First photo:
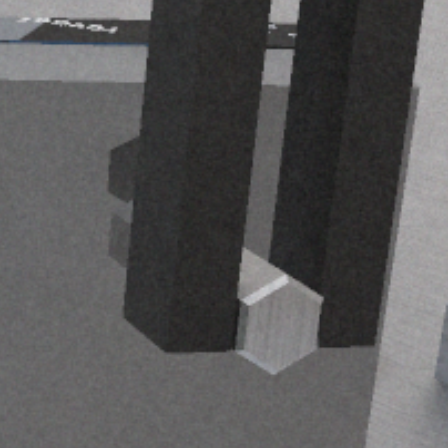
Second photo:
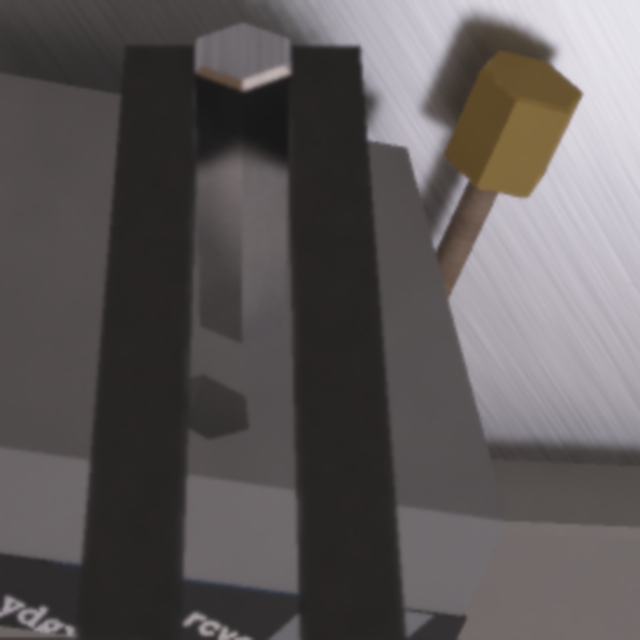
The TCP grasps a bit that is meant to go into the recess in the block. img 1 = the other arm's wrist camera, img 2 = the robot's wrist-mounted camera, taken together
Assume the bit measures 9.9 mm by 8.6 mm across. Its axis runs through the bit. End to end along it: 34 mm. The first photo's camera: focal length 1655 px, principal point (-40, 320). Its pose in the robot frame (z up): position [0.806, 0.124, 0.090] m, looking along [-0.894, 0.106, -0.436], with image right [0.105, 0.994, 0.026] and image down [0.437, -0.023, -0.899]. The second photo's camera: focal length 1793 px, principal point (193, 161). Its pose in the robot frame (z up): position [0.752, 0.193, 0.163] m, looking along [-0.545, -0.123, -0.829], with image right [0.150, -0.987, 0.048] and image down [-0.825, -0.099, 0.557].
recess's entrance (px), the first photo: (146, 171)
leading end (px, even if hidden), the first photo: (143, 231)
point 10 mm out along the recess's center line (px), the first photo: (157, 204)
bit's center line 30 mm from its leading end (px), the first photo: (262, 313)
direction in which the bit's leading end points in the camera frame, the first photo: [-0.28, -0.31, 0.91]
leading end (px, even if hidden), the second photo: (241, 312)
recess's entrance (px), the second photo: (206, 406)
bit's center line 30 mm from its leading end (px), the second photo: (242, 87)
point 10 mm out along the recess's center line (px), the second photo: (230, 333)
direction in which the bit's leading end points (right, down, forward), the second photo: [0.02, 0.75, 0.66]
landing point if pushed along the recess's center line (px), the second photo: (216, 388)
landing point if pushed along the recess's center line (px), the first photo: (133, 196)
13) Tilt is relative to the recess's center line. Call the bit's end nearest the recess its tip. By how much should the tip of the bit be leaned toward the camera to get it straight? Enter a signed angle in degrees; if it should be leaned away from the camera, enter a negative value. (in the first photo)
2°
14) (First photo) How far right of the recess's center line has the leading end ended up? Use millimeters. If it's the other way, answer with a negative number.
-2
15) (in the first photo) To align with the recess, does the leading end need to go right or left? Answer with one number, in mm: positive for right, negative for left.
2
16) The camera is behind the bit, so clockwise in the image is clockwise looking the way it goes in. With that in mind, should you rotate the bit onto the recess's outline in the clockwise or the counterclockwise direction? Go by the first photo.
Rotate it in the counterclockwise direction.
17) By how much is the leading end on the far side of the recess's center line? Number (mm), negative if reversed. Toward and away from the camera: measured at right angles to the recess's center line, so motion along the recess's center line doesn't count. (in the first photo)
2
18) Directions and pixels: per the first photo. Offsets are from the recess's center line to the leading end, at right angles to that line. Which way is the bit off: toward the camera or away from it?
Away from the camera, 2 mm.
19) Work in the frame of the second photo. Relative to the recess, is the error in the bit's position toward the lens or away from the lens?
Away from the lens
